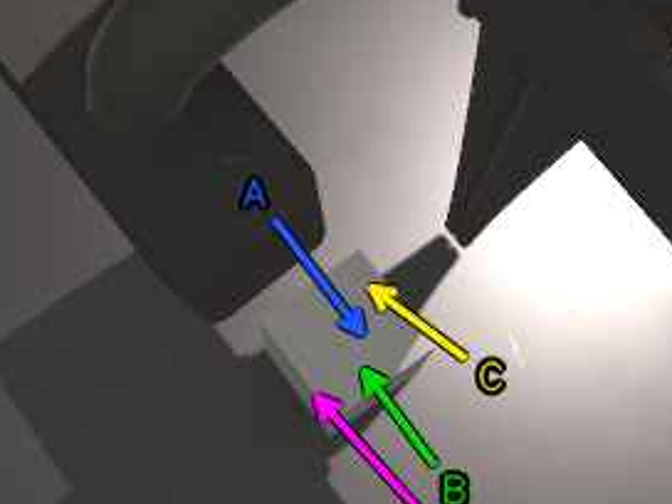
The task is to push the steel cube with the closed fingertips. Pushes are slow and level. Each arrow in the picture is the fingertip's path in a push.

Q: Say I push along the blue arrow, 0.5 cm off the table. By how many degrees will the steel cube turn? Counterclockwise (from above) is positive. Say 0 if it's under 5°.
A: -32
